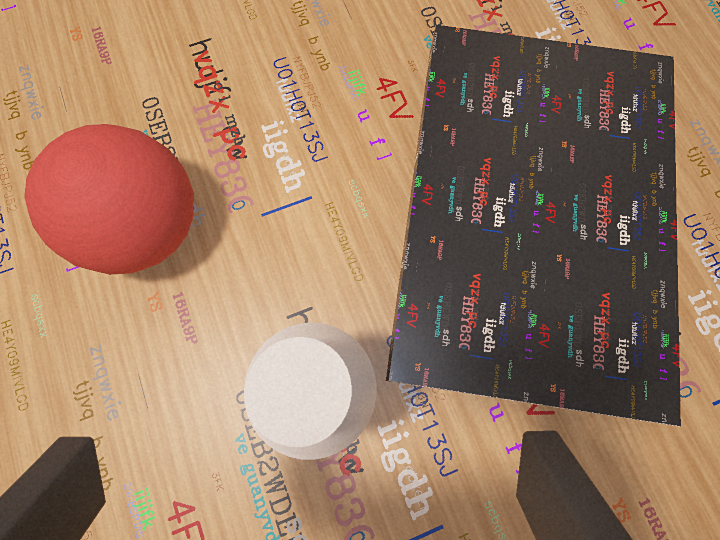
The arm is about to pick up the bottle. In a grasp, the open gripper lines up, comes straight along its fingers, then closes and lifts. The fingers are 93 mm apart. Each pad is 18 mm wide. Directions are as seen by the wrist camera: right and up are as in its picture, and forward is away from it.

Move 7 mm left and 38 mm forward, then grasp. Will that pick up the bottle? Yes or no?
Yes

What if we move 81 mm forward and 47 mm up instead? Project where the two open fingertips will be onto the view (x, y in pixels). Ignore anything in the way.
[217, 262] and [447, 260]

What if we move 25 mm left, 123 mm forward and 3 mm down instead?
[194, 365] and [381, 363]
